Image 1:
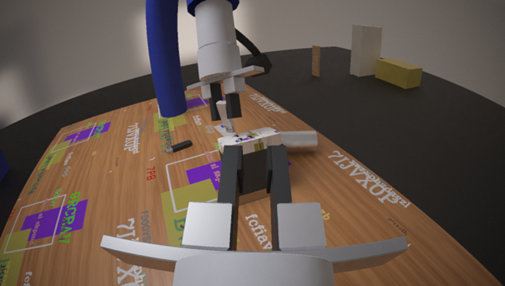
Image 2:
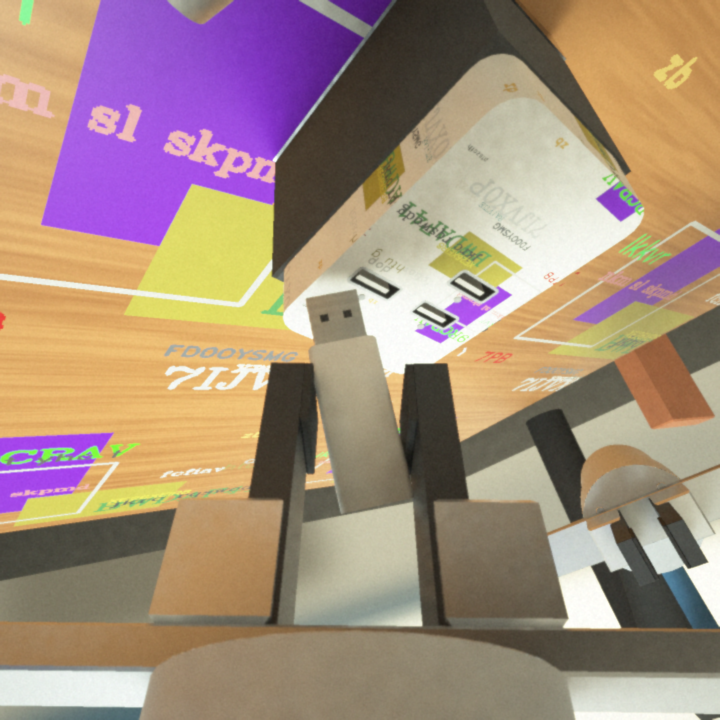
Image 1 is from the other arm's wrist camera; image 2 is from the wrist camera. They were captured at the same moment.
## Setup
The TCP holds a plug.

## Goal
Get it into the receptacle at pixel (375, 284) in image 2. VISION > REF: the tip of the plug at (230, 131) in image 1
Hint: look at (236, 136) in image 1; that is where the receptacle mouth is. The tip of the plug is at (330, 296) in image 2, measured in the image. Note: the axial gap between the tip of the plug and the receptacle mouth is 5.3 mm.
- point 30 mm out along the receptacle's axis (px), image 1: (232, 114)
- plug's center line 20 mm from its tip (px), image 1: (227, 120)
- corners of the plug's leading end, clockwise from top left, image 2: (304, 297), (356, 288), (355, 295), (305, 305)
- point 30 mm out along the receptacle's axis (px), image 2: (388, 390)
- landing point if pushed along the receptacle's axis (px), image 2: (329, 279)
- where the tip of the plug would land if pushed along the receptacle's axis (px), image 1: (231, 135)

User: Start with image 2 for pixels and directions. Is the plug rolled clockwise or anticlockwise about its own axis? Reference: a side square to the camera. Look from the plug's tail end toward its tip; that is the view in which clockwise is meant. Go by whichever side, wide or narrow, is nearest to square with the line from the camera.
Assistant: clockwise

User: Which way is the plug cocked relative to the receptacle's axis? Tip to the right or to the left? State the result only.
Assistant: left

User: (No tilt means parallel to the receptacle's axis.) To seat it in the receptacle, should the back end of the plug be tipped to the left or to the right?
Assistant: left

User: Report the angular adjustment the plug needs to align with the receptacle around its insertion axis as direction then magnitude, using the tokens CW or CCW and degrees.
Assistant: CW 39

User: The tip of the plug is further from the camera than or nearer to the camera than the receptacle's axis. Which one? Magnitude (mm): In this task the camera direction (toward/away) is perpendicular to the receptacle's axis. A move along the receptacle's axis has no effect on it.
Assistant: 3.1 mm nearer

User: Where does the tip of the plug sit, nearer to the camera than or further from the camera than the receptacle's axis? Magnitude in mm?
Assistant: 3.1 mm nearer

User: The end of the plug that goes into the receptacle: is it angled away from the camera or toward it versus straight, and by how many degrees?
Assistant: Toward the camera, 19°

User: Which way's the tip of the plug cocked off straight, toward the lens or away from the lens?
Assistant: Toward

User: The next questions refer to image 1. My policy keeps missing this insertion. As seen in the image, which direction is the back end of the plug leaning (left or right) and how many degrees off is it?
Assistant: Left, 5 degrees

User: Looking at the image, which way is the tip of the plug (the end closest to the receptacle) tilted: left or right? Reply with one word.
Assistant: right

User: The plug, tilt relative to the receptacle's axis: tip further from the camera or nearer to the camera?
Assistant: further
